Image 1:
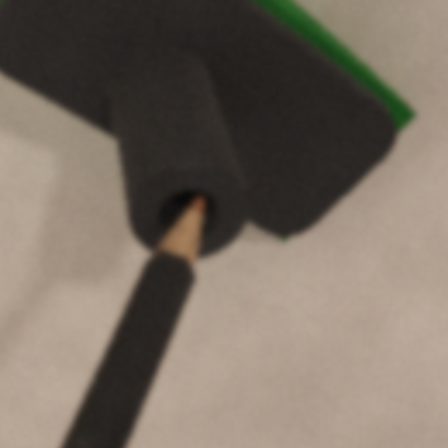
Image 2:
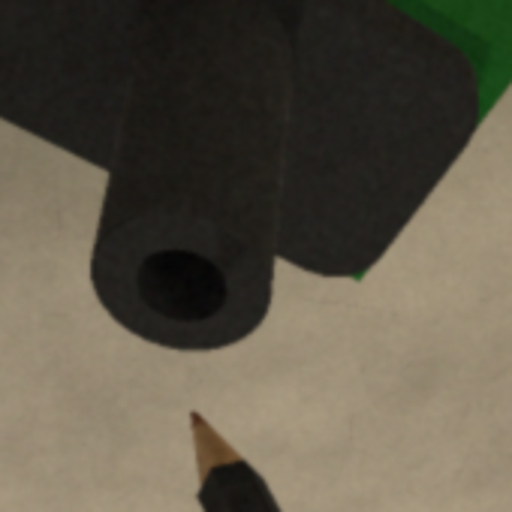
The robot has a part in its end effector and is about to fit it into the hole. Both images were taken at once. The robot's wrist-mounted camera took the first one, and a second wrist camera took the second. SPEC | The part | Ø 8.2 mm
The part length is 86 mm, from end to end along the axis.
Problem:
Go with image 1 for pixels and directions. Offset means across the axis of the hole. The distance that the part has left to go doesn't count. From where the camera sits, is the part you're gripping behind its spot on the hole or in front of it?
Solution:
In front
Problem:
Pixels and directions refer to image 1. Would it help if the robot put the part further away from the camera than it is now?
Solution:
Yes
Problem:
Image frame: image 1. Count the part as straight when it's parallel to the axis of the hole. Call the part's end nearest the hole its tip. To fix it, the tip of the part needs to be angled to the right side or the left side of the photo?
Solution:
It needs to be angled to the left side.
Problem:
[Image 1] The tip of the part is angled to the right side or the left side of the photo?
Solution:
It is angled to the right side.
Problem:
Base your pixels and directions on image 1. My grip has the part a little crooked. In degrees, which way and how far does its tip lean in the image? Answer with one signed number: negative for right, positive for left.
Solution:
-25°
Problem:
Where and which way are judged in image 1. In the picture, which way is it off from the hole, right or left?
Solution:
right
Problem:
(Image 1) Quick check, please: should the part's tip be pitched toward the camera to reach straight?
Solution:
No
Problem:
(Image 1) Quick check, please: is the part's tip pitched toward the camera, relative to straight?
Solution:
Yes
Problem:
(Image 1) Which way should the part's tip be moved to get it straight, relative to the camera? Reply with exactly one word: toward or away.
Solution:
away
